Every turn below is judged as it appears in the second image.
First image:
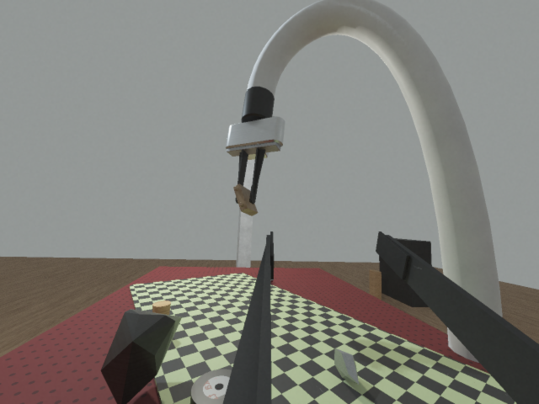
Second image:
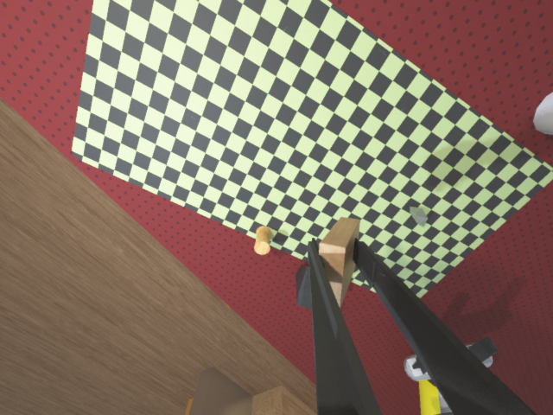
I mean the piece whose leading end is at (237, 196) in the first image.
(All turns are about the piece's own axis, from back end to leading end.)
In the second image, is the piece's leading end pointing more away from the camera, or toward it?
Away
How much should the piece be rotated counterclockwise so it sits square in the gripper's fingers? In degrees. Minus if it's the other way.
28
